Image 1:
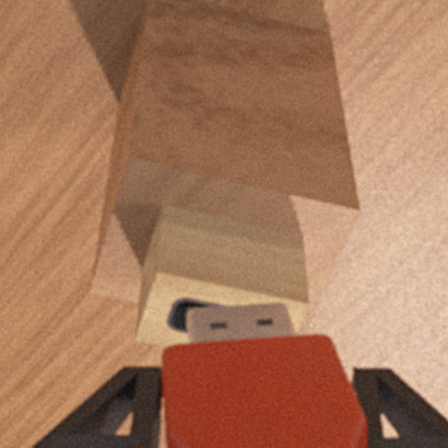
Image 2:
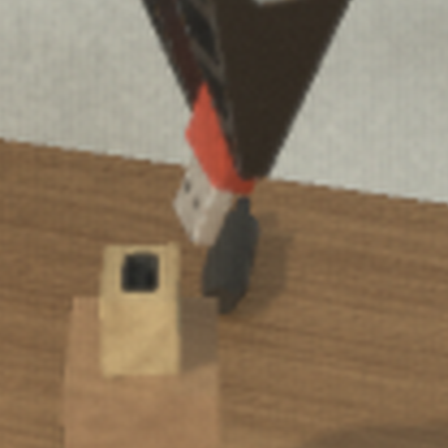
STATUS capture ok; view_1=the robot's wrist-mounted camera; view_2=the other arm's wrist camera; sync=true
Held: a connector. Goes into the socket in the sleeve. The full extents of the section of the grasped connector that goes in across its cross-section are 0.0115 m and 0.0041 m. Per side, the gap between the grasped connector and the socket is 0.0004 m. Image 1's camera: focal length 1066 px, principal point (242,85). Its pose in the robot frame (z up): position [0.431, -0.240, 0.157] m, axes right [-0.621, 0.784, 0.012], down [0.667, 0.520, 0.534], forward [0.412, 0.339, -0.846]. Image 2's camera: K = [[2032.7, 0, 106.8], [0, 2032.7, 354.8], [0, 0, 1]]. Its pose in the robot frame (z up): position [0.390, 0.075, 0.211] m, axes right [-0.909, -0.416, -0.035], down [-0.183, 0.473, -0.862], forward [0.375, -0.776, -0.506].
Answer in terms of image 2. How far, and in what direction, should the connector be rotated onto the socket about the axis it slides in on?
16.6 degrees clockwise

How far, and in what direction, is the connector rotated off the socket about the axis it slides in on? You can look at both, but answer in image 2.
16.6 degrees counterclockwise

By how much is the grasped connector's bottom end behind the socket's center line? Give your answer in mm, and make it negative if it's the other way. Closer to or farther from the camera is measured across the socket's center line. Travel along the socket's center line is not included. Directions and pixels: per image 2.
0.1

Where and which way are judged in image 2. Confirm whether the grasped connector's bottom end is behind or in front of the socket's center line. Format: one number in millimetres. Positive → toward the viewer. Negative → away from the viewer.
-0.1

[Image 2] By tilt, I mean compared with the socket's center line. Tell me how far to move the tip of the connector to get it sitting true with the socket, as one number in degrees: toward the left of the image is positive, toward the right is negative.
-20.1°

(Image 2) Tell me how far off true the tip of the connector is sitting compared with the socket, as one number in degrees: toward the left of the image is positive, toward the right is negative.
20.1°

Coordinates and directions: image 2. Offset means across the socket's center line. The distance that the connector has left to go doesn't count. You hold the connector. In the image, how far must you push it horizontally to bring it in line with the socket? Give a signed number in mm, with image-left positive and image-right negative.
+8.5 mm

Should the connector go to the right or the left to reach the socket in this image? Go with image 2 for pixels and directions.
The left
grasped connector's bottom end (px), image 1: (237,320)
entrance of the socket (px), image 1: (221,322)
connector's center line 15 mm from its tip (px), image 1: (252,385)
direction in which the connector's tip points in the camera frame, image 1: [-0.10, -0.22, 0.97]
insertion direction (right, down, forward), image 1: [-0.01, -0.53, 0.85]
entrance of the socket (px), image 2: (140,273)
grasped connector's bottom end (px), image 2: (193,225)
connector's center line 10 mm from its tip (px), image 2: (215,170)
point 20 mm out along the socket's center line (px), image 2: (136,156)
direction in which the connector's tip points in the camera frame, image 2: [-0.31, 0.81, 0.49]
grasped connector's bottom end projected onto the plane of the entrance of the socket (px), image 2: (194,271)
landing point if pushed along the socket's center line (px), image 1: (237,272)

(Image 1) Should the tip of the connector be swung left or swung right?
It should be swung right.

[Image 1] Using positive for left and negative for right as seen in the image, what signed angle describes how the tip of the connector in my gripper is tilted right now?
5.2°
